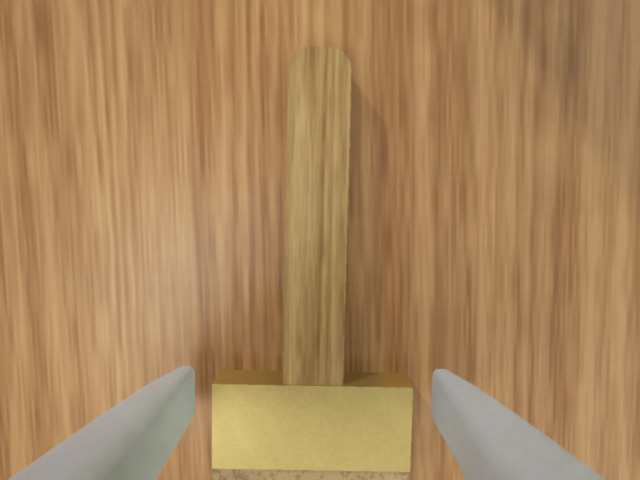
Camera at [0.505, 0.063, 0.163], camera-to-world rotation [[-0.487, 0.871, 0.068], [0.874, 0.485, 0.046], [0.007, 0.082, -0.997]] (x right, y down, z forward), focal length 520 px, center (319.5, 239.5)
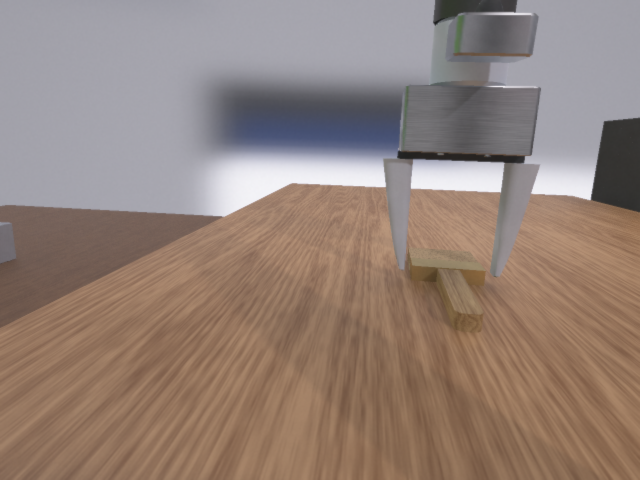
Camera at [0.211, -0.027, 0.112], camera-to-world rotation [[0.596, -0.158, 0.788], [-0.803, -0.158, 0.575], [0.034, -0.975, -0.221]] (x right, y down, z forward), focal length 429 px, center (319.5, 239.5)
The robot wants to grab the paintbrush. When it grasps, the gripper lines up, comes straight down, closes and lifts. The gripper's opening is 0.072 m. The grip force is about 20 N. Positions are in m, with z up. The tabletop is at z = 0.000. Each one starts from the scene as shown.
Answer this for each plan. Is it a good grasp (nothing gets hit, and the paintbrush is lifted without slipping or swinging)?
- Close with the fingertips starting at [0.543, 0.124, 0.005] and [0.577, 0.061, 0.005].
Yes
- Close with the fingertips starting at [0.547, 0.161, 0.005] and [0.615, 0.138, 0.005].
No
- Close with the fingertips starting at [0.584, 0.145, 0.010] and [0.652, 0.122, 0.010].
No
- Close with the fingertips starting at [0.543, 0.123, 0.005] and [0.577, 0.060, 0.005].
Yes
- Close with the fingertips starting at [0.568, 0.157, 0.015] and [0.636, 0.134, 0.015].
No
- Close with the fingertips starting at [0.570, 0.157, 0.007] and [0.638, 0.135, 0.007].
No
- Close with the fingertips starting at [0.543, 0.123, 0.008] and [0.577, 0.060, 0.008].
Yes
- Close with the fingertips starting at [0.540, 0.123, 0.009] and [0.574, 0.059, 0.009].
Yes
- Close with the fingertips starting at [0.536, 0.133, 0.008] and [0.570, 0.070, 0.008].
No
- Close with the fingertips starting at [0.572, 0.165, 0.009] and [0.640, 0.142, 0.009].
No
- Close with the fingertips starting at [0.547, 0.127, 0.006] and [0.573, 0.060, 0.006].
Yes
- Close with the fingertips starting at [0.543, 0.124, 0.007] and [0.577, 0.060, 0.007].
Yes
